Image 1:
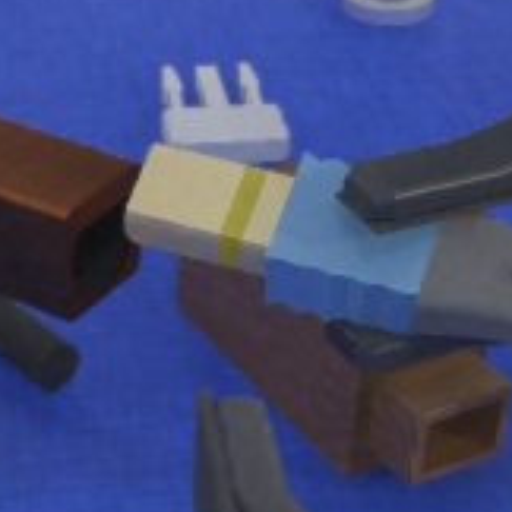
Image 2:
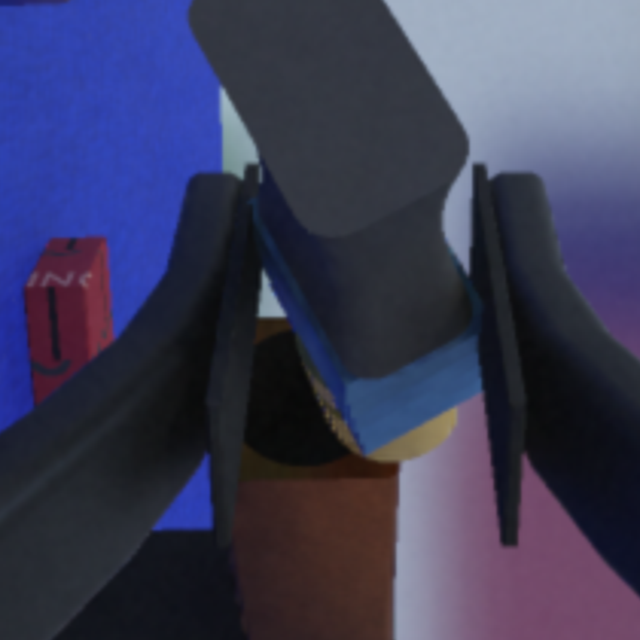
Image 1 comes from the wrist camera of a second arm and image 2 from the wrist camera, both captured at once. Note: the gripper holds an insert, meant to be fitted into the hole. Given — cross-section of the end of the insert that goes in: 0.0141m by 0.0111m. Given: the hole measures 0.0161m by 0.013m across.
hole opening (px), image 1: [104, 243]
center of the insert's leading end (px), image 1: [141, 191]
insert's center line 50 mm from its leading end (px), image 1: [490, 281]
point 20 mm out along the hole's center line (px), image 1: [221, 285]
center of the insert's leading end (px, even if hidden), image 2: [393, 393]
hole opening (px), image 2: [304, 395]
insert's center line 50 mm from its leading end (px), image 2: [354, 217]
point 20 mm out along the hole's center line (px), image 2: [297, 291]
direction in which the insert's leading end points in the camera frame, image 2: [0.07, 0.31, 0.95]
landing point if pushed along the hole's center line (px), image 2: [392, 415]
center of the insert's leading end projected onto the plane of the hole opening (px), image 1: [114, 182]
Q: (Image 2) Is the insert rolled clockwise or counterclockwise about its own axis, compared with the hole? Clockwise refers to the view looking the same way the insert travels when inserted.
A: counterclockwise
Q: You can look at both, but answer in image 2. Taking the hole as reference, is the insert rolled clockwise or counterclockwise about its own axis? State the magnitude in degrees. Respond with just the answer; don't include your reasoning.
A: counterclockwise, 27 deg
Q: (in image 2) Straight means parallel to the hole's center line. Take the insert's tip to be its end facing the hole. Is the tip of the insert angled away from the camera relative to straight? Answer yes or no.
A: yes
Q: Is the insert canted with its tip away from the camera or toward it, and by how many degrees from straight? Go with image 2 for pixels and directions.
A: Tip away from the camera, 14°
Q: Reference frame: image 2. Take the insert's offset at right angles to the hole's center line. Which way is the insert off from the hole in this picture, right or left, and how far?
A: Right, 8.8 mm
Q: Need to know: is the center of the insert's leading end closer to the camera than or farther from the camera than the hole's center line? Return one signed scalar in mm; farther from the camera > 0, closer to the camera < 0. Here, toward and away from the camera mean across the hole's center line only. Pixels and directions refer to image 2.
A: -2.4
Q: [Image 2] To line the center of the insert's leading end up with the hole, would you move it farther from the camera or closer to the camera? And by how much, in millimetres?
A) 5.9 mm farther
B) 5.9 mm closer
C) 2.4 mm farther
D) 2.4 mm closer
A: C
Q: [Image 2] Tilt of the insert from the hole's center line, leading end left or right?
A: right
